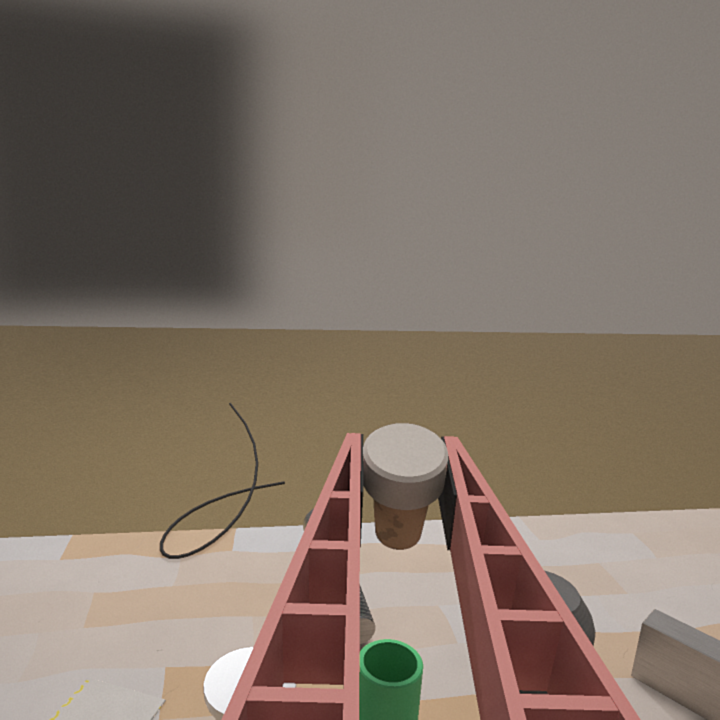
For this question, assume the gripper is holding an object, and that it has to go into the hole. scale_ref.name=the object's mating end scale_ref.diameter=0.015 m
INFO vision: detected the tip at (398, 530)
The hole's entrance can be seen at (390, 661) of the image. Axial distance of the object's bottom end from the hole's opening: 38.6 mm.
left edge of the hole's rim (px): (363, 658)
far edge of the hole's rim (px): (391, 642)
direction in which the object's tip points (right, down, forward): [-0.03, 0.82, 0.57]
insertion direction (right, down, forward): [-0.05, 0.96, 0.27]
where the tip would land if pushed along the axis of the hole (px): (388, 648)
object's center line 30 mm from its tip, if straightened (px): (406, 428)
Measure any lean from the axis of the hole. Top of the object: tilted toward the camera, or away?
Toward
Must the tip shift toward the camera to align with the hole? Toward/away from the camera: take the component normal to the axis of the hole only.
yes
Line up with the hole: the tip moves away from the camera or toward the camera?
toward
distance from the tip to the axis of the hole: 5 mm
